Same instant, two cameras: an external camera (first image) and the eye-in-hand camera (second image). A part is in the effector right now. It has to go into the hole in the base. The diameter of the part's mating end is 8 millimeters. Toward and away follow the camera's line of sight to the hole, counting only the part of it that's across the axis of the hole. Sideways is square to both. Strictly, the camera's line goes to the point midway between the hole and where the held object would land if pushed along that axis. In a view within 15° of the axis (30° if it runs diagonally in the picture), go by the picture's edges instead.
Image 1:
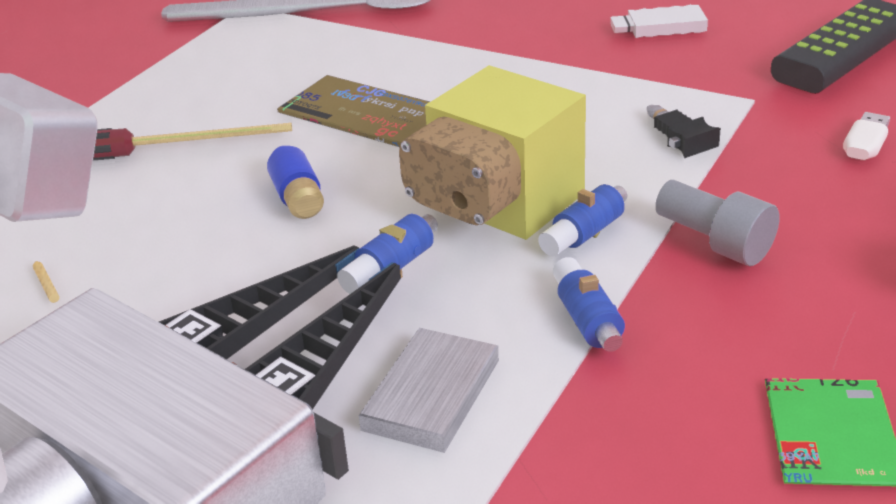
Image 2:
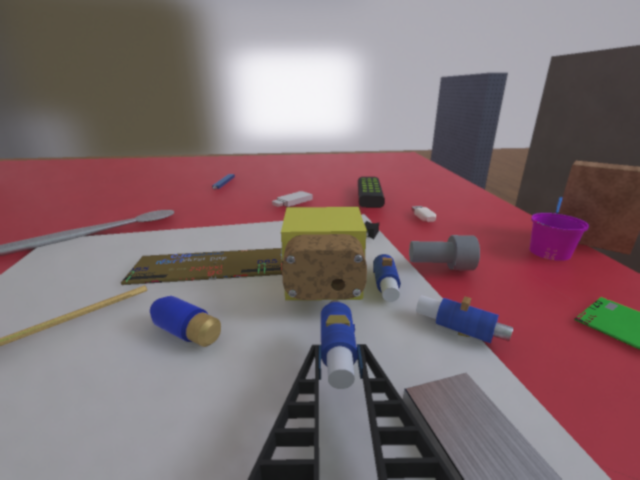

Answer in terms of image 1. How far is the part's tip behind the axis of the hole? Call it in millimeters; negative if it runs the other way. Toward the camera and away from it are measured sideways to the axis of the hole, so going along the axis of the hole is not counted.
4

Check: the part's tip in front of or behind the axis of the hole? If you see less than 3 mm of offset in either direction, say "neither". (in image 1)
behind
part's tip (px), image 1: [430, 222]
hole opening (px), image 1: [458, 200]
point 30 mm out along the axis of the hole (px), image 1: [412, 234]
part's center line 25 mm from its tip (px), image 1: [391, 251]
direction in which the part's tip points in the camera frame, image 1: [0.63, -0.47, 0.62]
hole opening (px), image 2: [338, 285]
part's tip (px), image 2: [335, 305]
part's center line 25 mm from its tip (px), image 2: [337, 336]
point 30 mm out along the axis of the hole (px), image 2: [341, 317]
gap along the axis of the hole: 16 mm
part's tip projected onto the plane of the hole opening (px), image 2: [333, 289]
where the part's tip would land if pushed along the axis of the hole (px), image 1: [454, 205]

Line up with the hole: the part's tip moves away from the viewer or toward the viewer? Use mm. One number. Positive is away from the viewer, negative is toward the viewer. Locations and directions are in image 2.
-3
